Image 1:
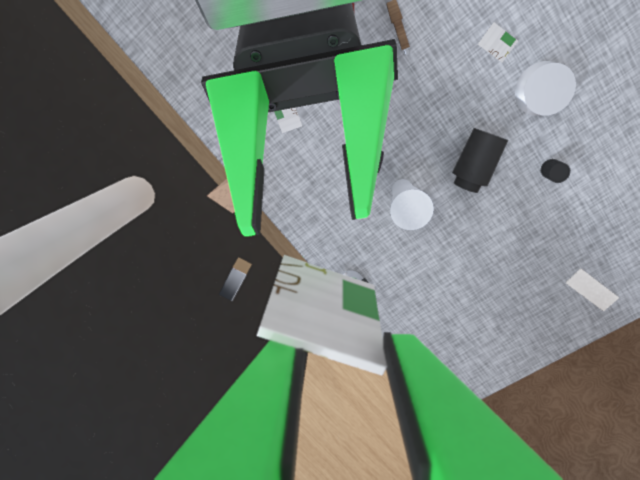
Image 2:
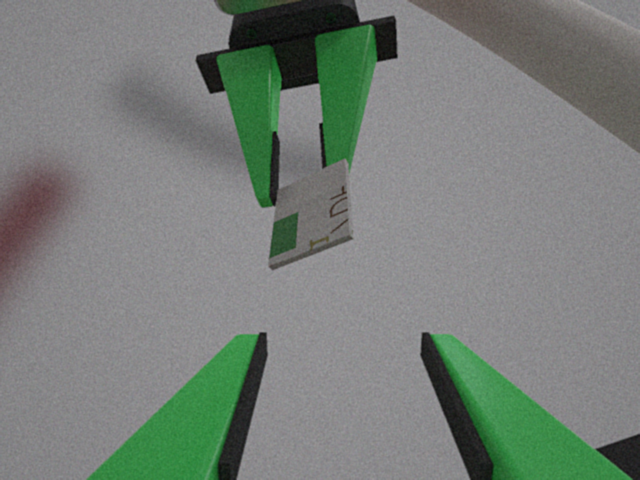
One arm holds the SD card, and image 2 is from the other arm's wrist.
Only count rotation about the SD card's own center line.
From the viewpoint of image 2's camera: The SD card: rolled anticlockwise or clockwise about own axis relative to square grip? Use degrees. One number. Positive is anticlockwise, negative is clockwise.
19

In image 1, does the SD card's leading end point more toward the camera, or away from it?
away

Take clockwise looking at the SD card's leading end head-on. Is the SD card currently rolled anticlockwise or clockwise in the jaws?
anticlockwise
